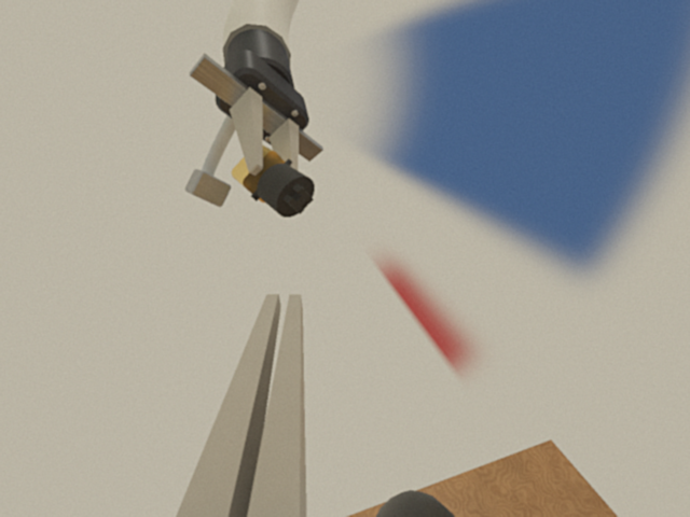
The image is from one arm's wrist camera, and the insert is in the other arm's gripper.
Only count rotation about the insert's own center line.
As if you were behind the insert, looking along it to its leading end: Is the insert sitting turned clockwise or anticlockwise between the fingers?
Anticlockwise
